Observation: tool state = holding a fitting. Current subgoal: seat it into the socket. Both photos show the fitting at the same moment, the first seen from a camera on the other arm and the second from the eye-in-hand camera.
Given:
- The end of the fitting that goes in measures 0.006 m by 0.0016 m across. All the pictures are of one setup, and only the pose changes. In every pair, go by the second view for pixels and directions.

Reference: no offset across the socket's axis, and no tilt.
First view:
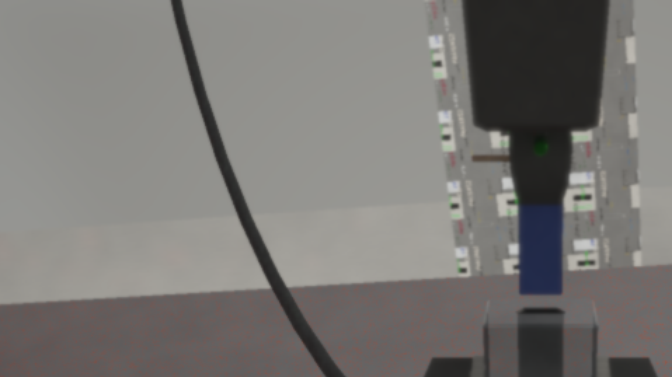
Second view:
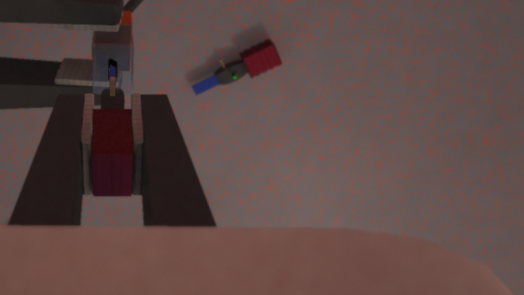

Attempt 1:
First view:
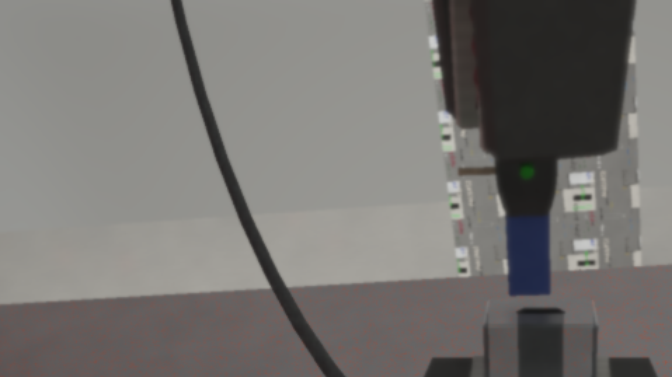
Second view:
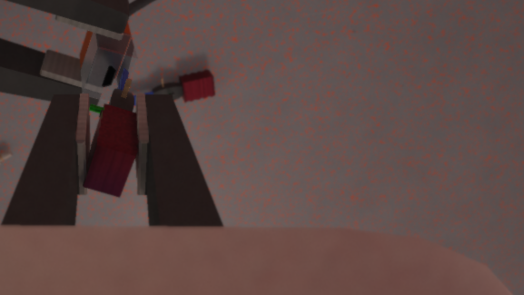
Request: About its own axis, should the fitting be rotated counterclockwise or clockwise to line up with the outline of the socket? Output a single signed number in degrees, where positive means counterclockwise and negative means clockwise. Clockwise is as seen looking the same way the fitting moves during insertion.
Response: -2

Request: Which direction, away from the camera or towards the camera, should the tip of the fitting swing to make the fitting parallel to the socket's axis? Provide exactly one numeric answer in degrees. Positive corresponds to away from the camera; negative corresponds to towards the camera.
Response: -6

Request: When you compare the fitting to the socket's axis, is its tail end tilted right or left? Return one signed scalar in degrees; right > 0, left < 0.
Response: -9

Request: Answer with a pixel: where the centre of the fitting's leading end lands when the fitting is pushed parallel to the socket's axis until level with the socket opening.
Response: x=123, y=75

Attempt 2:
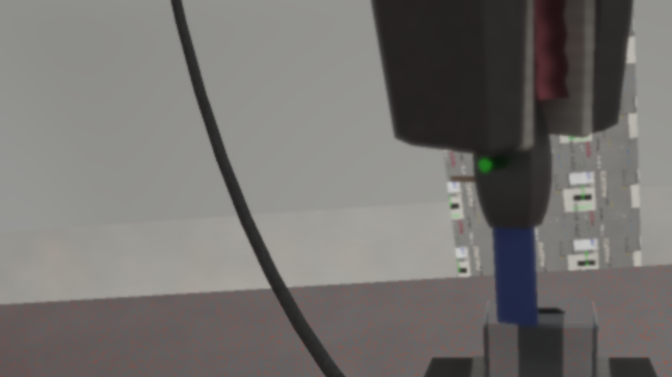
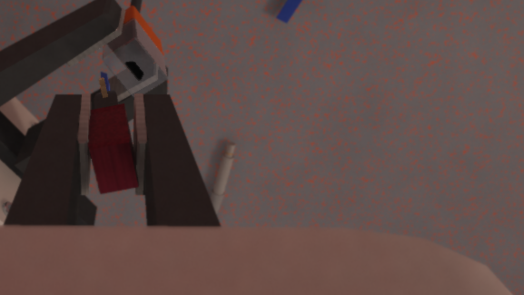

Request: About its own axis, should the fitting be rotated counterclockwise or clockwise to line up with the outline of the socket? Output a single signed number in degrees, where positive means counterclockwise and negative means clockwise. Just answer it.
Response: +26

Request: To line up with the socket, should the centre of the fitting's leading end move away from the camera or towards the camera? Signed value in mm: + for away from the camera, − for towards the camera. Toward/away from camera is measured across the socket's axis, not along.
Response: -2.4

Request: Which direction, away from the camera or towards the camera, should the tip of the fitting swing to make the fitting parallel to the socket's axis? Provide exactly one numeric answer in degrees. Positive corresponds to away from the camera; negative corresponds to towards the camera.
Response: -5

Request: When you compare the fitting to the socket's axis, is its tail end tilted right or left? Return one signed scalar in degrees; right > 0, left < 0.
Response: +3

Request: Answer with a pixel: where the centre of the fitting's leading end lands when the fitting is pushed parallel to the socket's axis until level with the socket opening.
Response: x=105, y=78

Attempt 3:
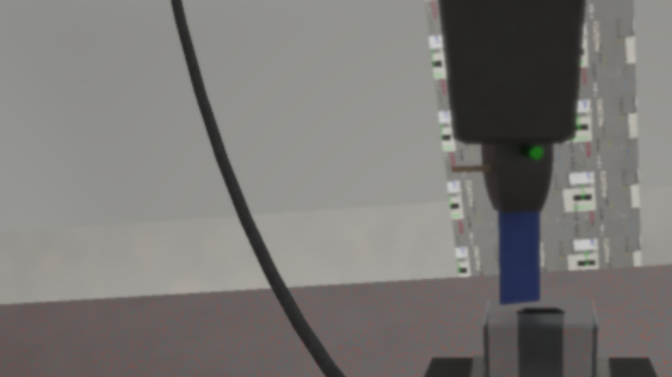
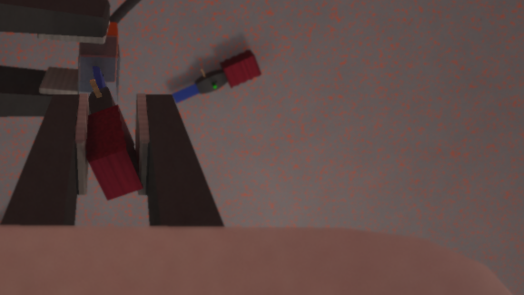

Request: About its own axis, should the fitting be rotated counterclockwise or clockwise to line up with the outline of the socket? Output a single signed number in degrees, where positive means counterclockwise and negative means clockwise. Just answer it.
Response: -22

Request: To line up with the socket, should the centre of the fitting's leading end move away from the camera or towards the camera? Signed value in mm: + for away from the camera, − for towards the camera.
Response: +3.1

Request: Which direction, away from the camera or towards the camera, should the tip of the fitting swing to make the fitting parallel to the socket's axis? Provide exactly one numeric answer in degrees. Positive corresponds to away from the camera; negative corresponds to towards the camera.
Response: 0

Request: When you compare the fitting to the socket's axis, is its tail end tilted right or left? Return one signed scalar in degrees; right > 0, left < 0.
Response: +5

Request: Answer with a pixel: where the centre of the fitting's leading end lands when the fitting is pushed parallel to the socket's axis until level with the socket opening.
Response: x=98, y=71

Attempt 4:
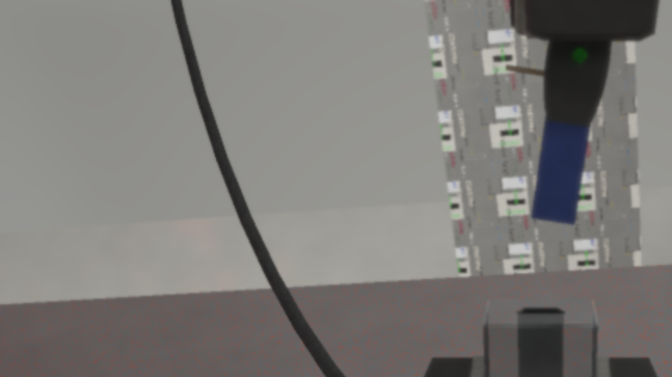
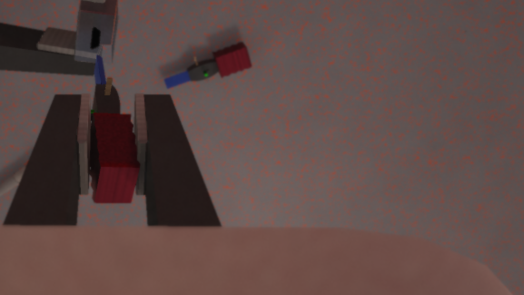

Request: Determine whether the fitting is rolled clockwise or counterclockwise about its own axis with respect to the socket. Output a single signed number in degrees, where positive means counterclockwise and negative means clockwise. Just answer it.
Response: 0

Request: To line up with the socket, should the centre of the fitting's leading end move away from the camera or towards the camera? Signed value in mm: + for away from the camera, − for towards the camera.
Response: -1.7

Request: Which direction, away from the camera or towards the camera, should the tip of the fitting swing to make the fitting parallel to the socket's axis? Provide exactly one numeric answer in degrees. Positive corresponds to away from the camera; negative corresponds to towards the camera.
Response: +9

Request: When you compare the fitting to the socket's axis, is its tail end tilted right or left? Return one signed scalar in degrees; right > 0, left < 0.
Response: +7

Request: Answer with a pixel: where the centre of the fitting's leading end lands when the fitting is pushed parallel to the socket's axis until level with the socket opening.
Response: x=99, y=44

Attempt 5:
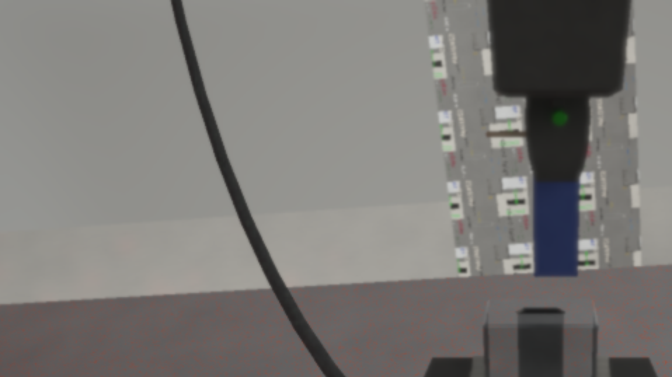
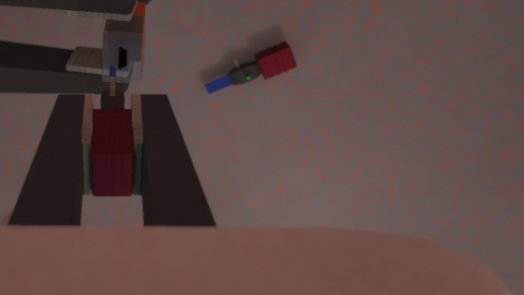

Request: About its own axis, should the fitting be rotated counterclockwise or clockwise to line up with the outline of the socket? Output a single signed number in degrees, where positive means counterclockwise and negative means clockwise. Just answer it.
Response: -2

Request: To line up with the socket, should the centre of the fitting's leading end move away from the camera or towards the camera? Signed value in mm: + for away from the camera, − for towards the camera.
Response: -2.2

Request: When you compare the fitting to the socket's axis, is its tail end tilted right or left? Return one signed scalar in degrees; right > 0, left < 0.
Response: +3

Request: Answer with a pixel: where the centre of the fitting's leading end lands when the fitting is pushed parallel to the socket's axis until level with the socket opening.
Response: x=113, y=64
